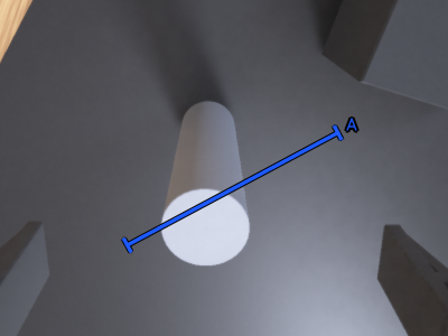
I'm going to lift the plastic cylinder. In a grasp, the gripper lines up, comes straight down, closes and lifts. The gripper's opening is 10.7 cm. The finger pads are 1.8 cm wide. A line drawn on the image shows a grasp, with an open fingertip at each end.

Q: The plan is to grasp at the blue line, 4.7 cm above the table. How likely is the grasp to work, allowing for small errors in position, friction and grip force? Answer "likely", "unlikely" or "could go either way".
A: likely
